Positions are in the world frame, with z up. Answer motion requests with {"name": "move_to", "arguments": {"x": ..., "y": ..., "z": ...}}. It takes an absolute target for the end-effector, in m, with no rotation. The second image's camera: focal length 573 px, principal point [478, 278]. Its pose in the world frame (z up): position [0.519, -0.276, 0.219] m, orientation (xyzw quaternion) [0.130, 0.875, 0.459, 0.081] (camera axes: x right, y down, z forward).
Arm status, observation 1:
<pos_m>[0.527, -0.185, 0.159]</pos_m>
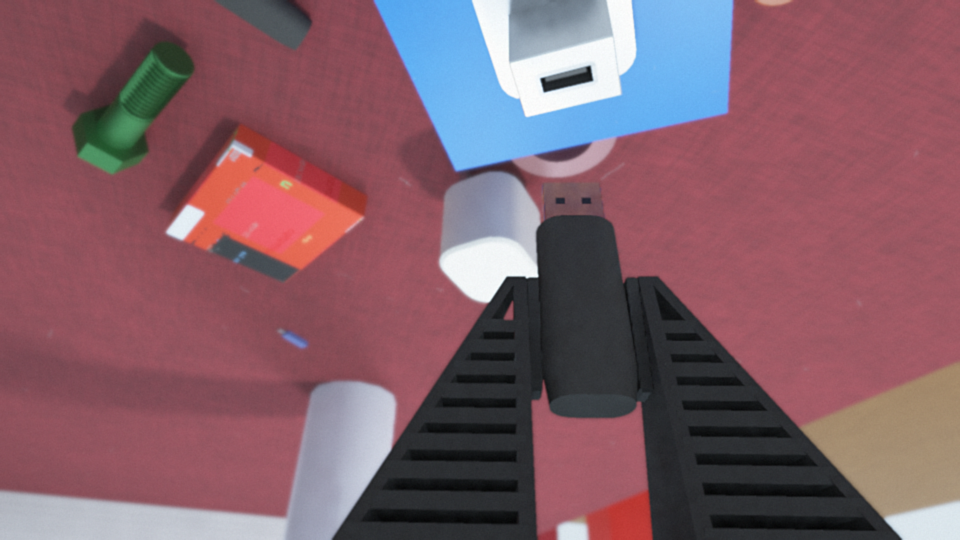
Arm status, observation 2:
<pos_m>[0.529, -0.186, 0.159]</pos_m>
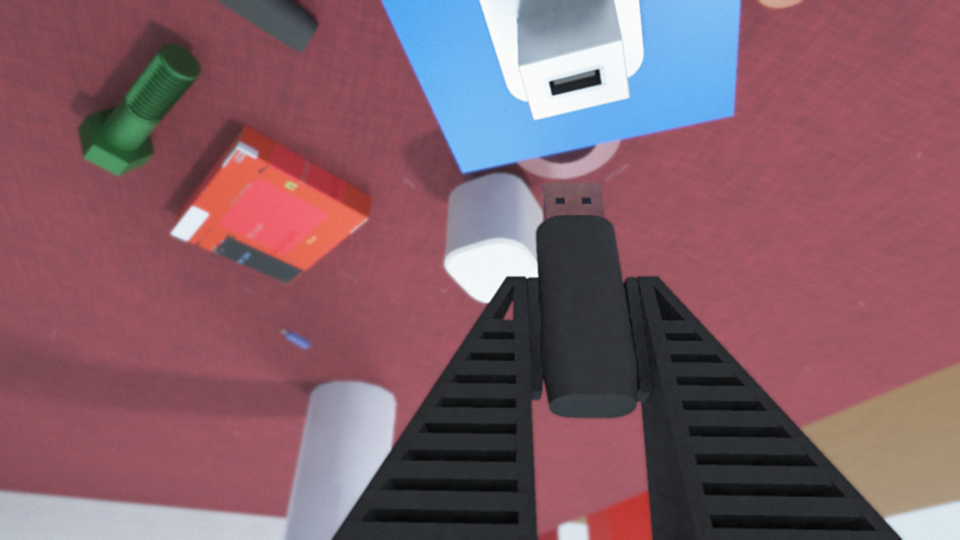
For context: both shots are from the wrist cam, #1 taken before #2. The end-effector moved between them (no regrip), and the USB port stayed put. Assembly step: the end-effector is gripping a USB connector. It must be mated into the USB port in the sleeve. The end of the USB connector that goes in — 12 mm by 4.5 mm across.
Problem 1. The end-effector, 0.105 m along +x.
{"name": "move_to", "arguments": {"x": 0.634, "y": -0.186, "z": 0.159}}
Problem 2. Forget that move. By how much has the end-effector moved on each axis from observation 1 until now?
[0.002, -0.001, 0.000]
